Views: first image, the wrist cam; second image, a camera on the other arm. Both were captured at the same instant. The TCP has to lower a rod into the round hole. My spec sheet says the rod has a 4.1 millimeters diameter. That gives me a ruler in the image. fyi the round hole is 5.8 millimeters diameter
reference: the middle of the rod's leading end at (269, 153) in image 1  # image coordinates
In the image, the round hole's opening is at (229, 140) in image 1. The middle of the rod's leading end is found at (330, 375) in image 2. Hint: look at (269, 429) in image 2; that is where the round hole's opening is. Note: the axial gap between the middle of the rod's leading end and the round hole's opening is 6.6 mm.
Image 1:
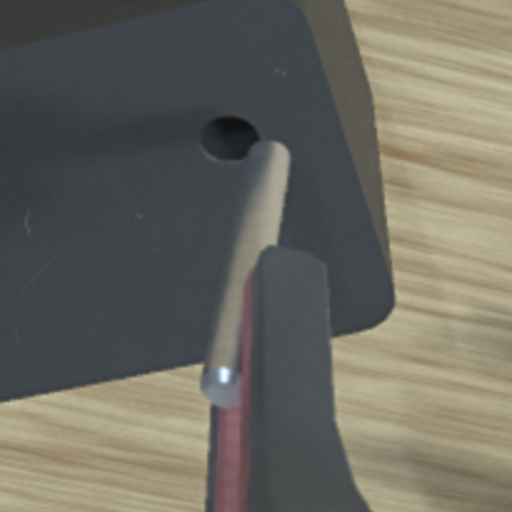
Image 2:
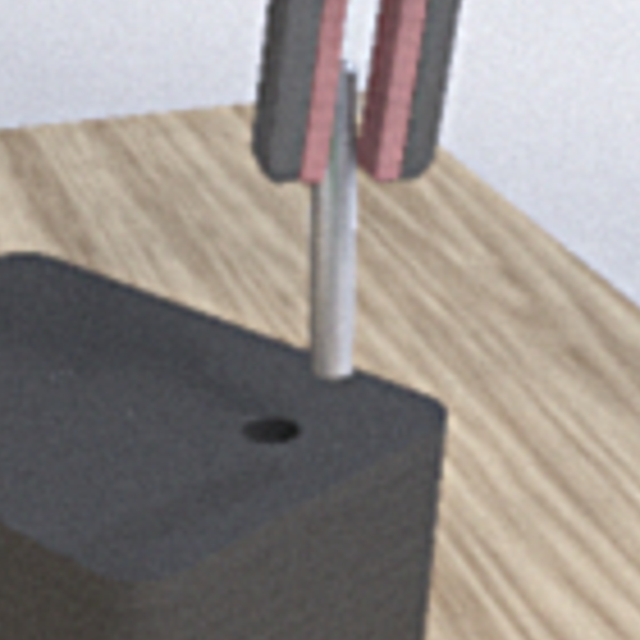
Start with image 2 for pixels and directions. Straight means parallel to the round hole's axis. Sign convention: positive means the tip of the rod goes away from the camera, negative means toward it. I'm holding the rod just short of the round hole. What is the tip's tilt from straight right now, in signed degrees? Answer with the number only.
-6
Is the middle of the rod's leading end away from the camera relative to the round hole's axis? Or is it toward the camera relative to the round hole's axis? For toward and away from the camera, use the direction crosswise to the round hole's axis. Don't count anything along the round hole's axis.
Toward
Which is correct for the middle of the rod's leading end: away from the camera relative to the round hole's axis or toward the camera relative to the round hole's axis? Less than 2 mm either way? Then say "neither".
neither
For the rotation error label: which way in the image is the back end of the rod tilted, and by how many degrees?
Left, 3°
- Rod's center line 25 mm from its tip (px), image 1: (232, 352)
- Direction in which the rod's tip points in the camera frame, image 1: [0.12, -0.49, 0.86]
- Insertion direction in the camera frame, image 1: [0.00, -0.52, 0.86]
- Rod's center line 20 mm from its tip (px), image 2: (333, 166)
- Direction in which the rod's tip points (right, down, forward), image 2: [0.09, 0.91, 0.41]
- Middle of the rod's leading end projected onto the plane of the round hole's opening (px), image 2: (326, 437)
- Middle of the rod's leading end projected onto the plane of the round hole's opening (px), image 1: (269, 111)
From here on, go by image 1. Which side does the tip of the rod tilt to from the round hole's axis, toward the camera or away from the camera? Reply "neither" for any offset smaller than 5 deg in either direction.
neither
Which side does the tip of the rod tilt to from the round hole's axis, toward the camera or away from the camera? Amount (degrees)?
Away, 1 deg
